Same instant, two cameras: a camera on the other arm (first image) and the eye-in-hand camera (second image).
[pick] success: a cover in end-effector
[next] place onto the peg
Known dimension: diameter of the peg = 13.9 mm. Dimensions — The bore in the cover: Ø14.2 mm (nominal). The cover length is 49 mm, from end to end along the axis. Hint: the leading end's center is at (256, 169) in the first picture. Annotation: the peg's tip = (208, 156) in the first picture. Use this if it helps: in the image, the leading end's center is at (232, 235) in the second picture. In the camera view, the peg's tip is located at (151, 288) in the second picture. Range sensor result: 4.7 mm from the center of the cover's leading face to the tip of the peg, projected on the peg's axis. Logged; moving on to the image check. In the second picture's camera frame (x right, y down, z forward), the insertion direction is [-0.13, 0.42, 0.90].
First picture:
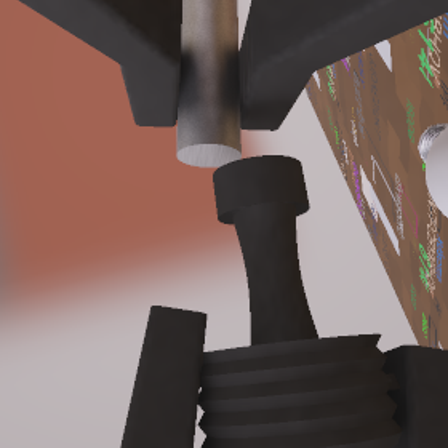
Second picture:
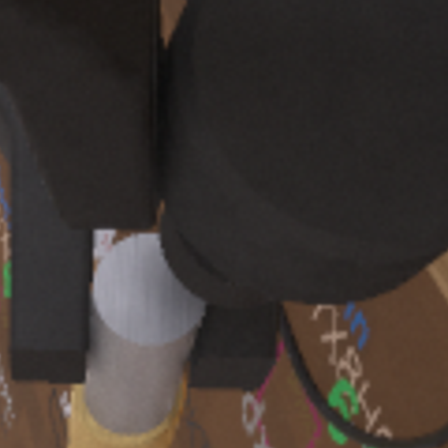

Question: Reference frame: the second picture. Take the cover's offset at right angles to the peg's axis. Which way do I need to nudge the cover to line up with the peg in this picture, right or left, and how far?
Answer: Left, 7.8 mm
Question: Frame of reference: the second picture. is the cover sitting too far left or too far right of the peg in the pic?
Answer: too far right
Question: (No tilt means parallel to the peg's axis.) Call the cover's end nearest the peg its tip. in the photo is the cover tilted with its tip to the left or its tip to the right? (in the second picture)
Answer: left
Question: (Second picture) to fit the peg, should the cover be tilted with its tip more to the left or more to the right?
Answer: right
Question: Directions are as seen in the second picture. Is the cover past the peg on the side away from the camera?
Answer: Yes
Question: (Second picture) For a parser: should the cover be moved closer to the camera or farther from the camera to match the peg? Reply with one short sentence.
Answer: It should be moved closer to the camera.
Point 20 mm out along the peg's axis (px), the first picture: (208, 250)
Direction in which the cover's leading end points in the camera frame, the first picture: [-0.09, -0.89, 0.44]
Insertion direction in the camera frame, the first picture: [0.03, -0.88, 0.48]
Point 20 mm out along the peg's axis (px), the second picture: (163, 230)
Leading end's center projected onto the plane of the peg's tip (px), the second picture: (228, 248)
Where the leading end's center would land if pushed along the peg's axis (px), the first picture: (255, 148)
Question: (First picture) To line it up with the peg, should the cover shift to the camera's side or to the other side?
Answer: the other side
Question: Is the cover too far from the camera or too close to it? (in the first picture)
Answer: Too close to the camera, by 4.5 mm.
